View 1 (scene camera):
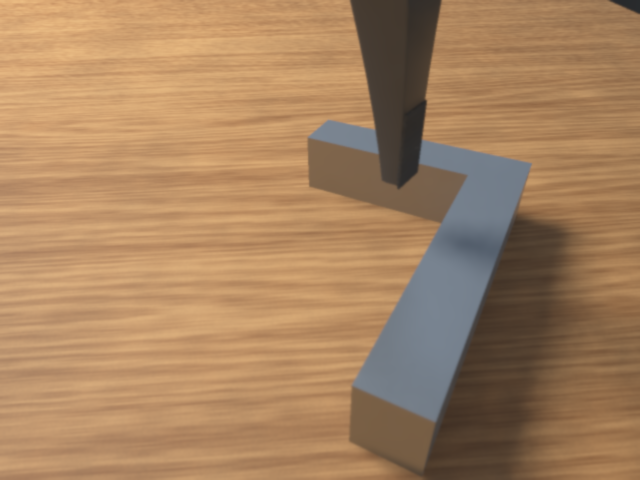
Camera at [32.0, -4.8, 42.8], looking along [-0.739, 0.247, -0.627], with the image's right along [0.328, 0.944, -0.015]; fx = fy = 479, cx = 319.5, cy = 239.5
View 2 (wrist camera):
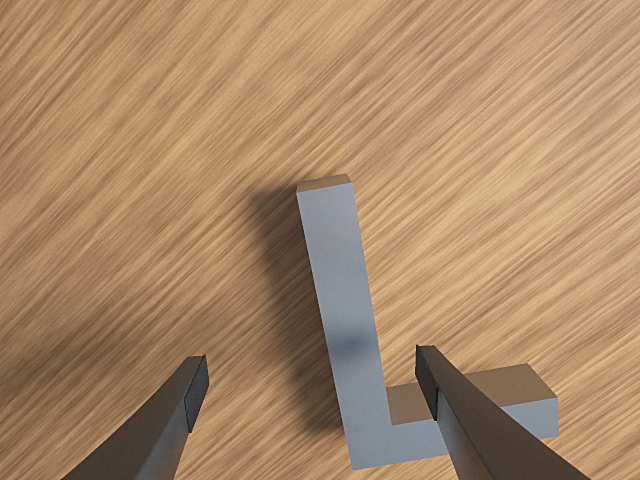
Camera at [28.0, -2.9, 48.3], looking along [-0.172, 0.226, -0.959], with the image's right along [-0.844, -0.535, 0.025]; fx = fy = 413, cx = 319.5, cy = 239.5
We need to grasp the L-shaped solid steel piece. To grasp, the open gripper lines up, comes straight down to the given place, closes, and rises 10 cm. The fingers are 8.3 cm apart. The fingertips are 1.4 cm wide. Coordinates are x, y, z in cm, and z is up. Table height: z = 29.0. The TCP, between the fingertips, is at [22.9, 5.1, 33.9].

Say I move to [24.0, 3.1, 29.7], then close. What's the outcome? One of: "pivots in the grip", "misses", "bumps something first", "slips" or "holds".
pivots in the grip

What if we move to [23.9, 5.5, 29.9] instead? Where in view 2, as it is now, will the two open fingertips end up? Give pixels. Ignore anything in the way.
[204, 319] and [374, 312]

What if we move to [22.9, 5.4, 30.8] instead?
[220, 336] and [395, 328]

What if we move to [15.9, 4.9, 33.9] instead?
[354, 440] and [547, 431]
